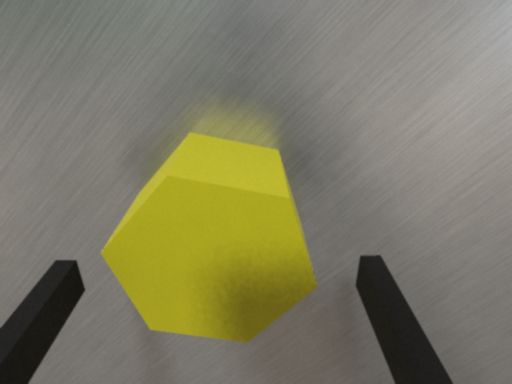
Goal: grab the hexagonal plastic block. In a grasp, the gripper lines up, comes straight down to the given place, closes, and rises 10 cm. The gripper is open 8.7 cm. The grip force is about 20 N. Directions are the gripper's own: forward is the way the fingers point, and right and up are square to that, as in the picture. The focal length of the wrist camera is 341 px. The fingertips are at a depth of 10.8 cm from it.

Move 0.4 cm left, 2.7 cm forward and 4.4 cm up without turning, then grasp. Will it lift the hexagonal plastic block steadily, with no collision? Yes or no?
No

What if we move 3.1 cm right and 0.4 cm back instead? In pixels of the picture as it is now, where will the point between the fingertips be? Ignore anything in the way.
(321, 277)
